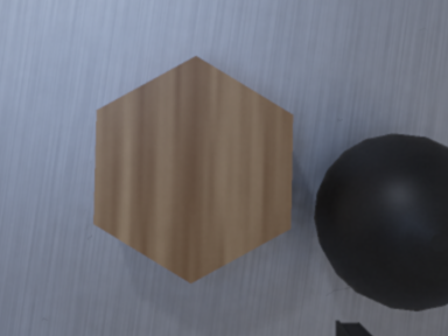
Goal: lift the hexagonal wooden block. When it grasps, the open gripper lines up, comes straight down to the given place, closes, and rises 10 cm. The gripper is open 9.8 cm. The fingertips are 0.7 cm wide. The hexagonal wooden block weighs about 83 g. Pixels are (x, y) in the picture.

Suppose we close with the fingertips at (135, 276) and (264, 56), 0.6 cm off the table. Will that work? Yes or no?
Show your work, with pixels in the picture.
Way in: clear.
The fingers overlap it by 3.2 cm from their tips.
Width at the pads: 6.5 cm
Once gripped, the pads press on it head-on.
Weight: about 83 g
Center of mass: (191, 161), 0.5 cm horizontally from the middle of where it's gripped
The pads can hold that.
Answer: Yes
